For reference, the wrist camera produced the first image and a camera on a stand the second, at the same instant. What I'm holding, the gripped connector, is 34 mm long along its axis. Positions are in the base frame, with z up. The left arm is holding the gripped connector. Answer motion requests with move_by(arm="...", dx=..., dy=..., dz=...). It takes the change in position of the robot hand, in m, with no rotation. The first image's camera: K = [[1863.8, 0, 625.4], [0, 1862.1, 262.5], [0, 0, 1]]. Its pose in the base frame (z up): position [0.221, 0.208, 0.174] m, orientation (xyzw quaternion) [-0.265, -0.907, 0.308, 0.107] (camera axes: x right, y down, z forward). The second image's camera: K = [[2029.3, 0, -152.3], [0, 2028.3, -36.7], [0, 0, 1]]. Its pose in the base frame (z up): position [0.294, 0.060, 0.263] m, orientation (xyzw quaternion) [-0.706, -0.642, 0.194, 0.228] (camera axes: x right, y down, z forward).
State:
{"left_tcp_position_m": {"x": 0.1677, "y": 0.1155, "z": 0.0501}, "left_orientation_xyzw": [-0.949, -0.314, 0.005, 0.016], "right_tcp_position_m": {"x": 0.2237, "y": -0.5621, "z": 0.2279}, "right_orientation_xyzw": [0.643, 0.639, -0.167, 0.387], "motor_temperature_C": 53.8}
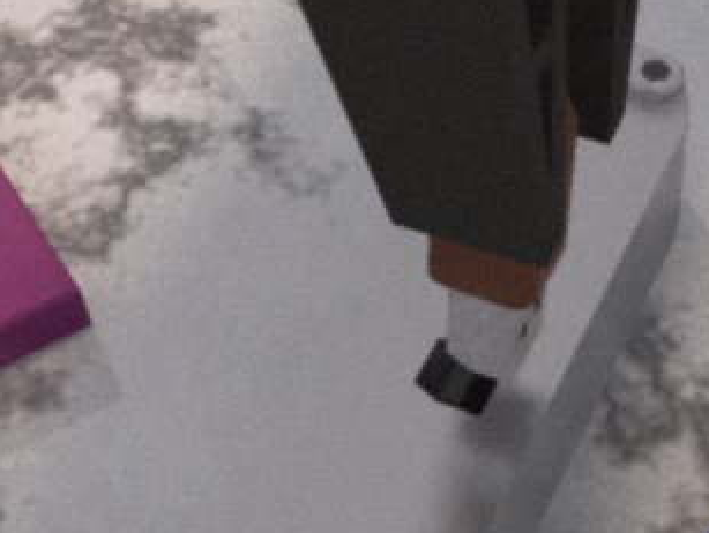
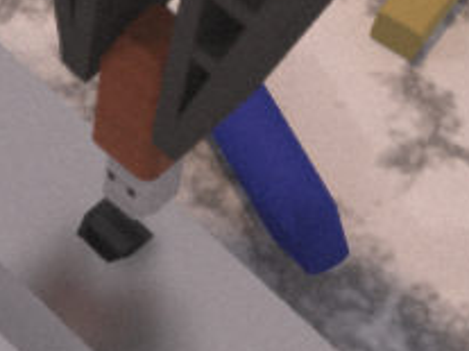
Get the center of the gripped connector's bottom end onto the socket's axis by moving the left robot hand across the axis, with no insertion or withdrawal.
move_by(arm="left", dx=0.0021, dy=-0.0029, dz=0.0000)

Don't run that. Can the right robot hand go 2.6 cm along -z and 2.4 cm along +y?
move_by(arm="right", dx=0.0000, dy=0.0240, dz=-0.0260)

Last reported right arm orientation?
[0.643, 0.639, -0.167, 0.387]
